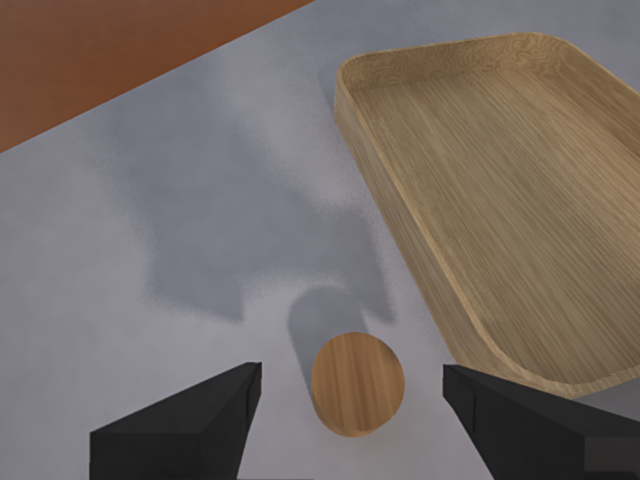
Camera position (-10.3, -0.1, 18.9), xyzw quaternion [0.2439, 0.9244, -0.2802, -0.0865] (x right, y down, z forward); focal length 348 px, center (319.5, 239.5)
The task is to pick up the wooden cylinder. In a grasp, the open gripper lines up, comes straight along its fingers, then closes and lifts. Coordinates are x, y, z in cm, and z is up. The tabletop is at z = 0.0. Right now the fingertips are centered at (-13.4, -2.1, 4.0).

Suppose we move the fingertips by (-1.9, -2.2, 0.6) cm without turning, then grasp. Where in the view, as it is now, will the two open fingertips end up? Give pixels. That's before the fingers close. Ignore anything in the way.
(279, 305) and (446, 308)

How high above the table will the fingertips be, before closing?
4.6 cm

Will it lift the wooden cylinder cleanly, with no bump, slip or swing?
No
